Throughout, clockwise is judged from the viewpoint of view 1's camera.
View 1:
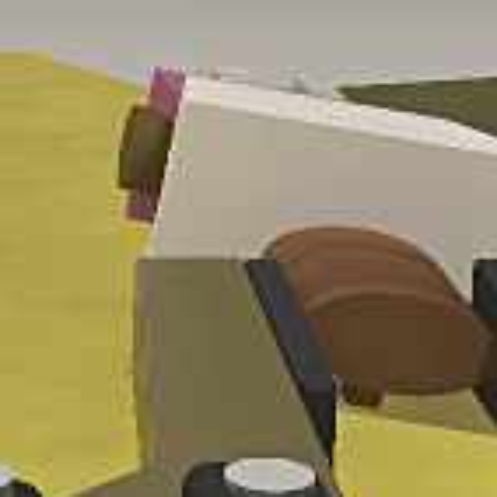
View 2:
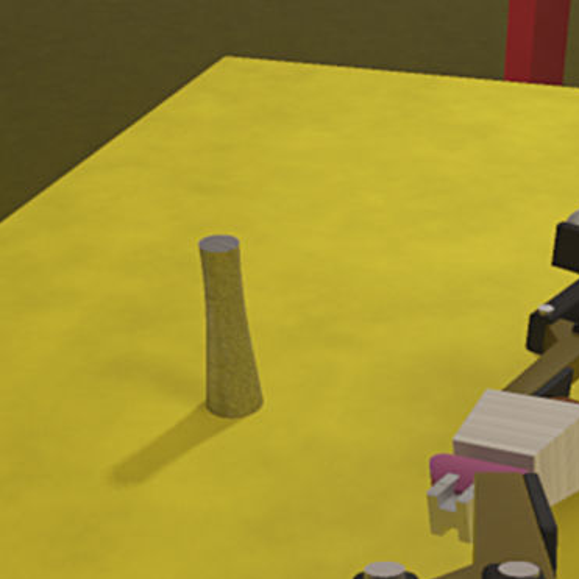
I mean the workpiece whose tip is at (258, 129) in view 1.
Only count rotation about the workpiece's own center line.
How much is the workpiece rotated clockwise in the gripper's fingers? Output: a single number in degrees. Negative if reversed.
10.3
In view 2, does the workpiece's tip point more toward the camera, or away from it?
Toward
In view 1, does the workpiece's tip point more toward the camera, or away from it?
Away
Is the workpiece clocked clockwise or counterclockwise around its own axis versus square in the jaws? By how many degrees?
Clockwise, 10.3°
